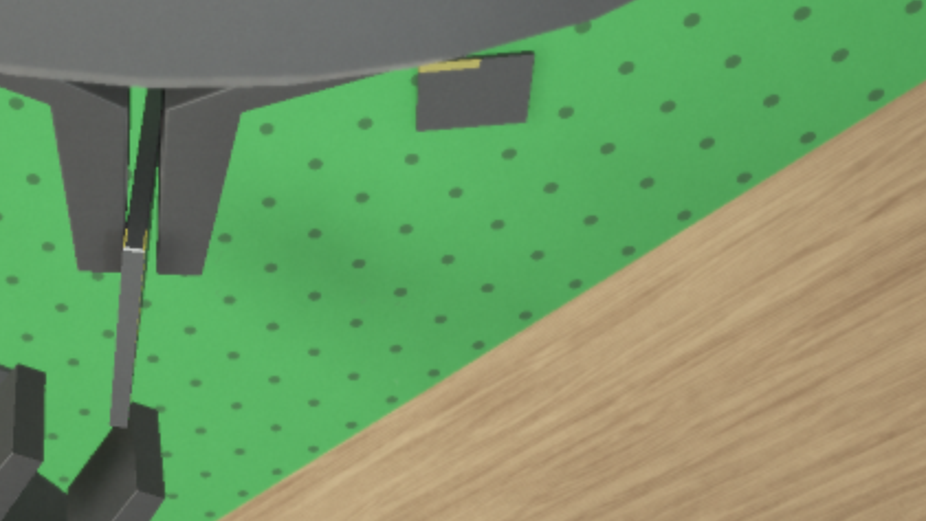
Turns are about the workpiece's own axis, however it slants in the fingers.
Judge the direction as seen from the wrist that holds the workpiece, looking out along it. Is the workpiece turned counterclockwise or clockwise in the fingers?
clockwise
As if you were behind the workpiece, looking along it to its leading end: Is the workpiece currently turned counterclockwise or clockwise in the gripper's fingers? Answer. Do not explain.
clockwise
